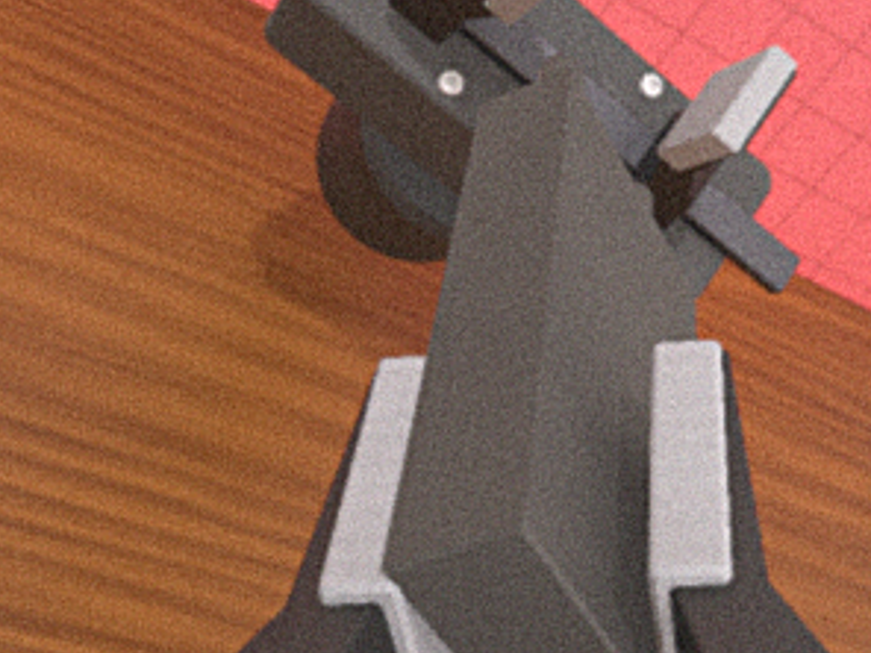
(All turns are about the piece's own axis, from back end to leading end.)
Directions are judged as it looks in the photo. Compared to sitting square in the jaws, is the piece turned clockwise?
No
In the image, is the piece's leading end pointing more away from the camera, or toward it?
Away
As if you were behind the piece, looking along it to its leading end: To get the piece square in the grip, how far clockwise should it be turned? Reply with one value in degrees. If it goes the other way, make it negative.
19.8
